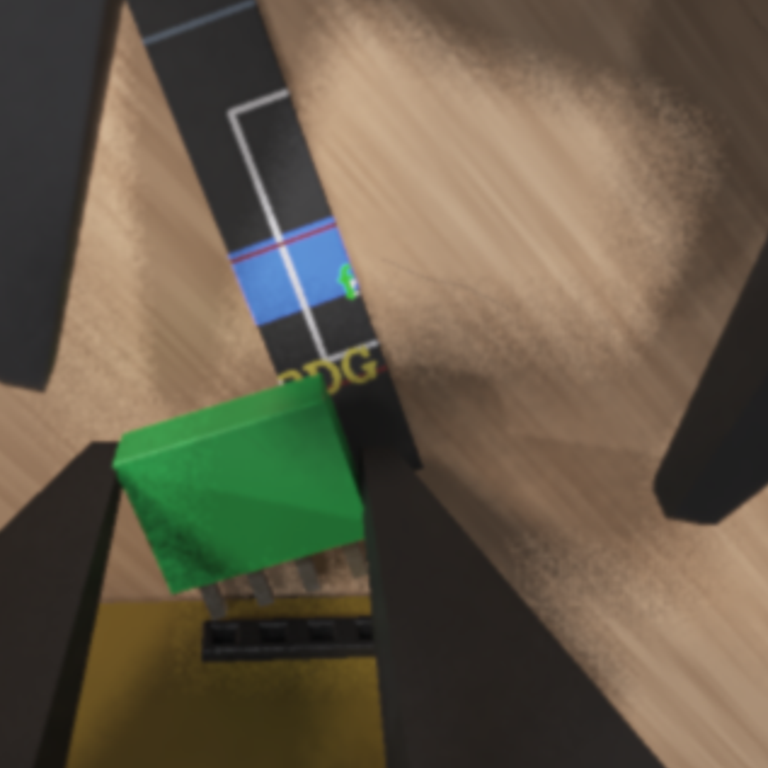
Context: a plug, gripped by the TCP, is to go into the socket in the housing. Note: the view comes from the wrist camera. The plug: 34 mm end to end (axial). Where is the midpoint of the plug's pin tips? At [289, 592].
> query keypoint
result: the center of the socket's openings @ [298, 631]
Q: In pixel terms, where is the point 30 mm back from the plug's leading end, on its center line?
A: [228, 440]
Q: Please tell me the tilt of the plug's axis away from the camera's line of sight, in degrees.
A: 53°
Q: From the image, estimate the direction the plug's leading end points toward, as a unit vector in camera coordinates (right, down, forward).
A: [0.31, 0.90, 0.32]
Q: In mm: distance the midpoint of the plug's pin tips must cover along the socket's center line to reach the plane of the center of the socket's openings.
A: 7.7 mm
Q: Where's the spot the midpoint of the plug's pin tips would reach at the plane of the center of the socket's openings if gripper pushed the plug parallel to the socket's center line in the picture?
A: [288, 632]
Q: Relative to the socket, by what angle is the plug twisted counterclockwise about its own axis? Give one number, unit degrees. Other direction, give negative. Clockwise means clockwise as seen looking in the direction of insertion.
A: -3
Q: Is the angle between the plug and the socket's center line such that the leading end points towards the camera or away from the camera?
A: away
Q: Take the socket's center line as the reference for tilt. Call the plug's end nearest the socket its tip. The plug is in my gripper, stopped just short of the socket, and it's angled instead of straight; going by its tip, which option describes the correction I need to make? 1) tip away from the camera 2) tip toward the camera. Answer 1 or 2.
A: 2
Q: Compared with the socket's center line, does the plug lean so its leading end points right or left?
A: right
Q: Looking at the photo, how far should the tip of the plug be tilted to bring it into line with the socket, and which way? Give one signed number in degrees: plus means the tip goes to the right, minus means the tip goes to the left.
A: -20°
